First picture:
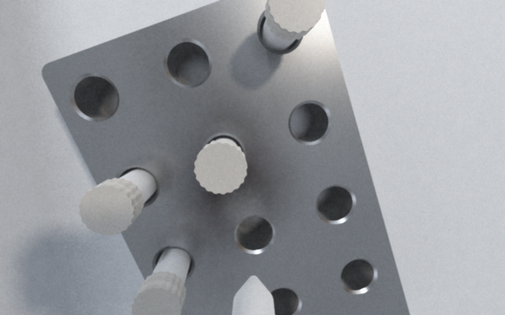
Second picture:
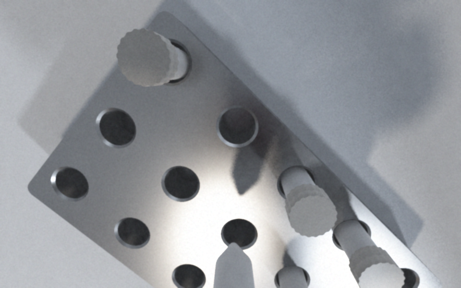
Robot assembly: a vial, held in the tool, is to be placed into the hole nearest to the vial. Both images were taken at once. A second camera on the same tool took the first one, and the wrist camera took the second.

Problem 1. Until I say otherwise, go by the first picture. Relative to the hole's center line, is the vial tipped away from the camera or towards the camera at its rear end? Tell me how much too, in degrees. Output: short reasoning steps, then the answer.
If it were straight, the vial would be seen about 34° from end-on
It's seen about 36° from end-on
Its rear end leans 36 - 34 = 2° away from the camera, so its tip points towards the camera
Answer: 2° away
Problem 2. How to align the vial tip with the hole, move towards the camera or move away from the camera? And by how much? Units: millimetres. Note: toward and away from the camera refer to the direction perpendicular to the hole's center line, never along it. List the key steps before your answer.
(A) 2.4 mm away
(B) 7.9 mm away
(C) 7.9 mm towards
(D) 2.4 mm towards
The first picture: tip at (253, 279), hole at (255, 234)
The second picture: tip at (233, 246), hole at (239, 234)
Let g be the gap along the axis, d the offset away from the first picture's camera, and s the offset to the right in the first picture
s ≈ -3.2 mm
In the first picture it looks 15.5 mm out along the axis: 0.44 g + 0.9 d + 0.03 s = 15.5
In the second picture it looks 4.4 mm out along the axis: 0.58 g - 0.66 d + 0.48 s = 4.4
Solving: g = 19.2 mm, d = 7.9 mm
Answer: C
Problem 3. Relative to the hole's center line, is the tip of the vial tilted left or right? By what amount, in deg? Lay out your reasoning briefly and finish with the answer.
Tip at (253, 279)
10 mm back along its center line: (253, 298)
If it were straight, that would be at (255, 297)
The difference has a component of 2.4 px left
At about 3.04 px/mm, that's 2.4 / 3.04 = 0.8 mm
Its rear end leans asin(0.8 / 10) = 5° that way, so its tip points right
Answer: 5° right
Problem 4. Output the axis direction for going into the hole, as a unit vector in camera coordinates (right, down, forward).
[-0.08, -0.18, 0.98]
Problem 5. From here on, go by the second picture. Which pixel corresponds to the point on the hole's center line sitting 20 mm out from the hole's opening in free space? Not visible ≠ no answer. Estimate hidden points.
(237, 265)
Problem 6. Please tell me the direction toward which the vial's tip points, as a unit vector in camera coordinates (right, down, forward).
[0.00, -0.22, 0.98]
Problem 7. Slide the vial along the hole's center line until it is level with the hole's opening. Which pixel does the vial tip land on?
(235, 219)
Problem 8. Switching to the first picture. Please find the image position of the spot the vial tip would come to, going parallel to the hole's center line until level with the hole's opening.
(250, 252)
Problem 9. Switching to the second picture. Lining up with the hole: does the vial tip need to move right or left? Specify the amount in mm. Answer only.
2.2 mm right
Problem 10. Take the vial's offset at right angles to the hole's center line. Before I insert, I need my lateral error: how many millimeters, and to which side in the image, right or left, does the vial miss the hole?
2.2 mm, left
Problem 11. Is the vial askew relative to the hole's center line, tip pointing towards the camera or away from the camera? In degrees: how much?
4° away
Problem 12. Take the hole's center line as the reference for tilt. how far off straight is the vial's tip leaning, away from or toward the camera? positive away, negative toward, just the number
+4°
